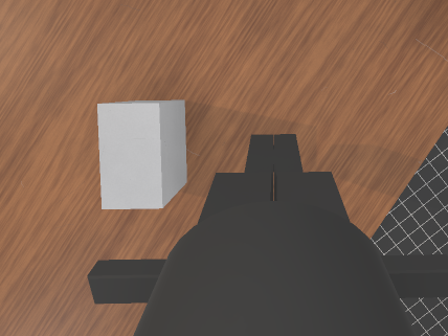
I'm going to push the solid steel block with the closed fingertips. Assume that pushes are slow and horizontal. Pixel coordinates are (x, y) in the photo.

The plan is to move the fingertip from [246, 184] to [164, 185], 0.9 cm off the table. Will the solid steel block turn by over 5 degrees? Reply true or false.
true
